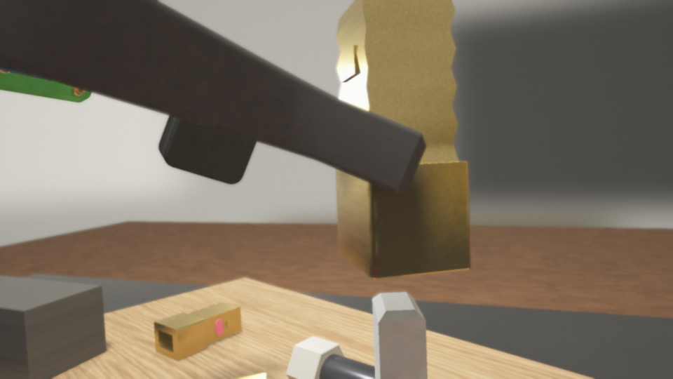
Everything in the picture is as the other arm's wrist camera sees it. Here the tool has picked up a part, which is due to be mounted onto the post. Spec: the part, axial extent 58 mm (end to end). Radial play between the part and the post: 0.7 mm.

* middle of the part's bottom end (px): [398, 259]
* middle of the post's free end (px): [396, 300]
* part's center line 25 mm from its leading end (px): [394, 153]
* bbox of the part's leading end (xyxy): [337, 244, 474, 280]
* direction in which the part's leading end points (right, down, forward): [0.04, 1.00, 0.06]
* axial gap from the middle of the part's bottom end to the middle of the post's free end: 10 mm
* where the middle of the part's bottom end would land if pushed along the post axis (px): [399, 302]
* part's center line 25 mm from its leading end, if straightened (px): [394, 153]
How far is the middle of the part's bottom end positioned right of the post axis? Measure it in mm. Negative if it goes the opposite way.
1
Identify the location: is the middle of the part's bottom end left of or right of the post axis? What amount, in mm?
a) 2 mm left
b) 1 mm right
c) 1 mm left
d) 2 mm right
b
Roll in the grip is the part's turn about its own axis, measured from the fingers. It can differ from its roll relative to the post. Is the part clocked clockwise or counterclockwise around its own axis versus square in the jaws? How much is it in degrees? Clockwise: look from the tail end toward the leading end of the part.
counterclockwise, 19°
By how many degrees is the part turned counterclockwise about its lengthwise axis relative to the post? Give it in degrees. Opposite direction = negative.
14
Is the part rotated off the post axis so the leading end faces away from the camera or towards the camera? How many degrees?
0°
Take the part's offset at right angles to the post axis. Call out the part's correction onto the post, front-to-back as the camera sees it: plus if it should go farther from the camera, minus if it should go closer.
+2 mm
